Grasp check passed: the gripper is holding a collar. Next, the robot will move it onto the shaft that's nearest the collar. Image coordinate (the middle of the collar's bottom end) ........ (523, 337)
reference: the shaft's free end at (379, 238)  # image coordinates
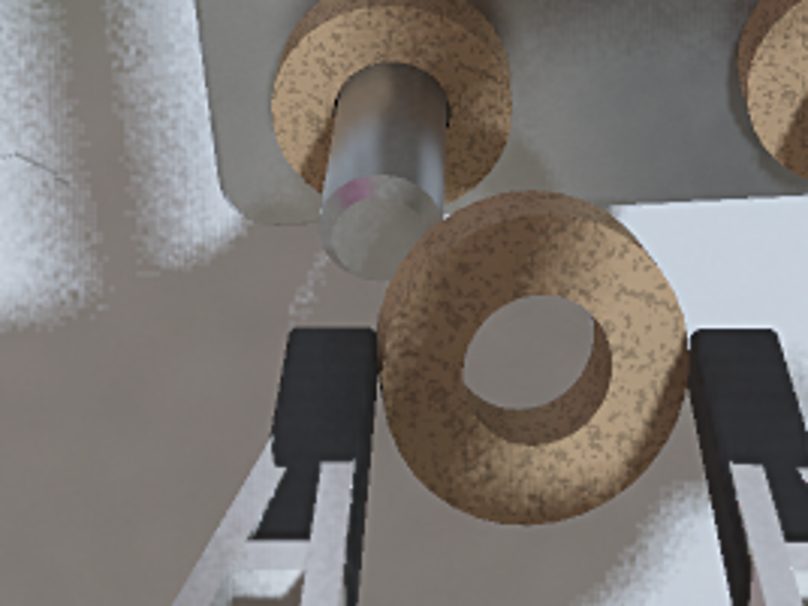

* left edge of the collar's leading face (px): (374, 344)
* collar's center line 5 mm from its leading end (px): (533, 359)
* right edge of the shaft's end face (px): (427, 239)
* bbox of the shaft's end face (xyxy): [331, 197, 427, 278]
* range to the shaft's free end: 16.5 cm
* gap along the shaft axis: 0.0134 m
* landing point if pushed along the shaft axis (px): (519, 249)
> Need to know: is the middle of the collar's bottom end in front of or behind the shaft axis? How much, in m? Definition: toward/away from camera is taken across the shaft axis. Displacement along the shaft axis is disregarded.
0.0011 m behind
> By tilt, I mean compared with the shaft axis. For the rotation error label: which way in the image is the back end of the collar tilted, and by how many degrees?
Right, 8.5°
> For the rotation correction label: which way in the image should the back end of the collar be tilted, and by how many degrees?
Left, 8.5°
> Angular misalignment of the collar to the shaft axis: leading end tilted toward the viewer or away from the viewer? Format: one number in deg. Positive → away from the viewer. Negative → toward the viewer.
17.0
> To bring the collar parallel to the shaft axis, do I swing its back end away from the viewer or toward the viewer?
away
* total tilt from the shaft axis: 19.0 degrees
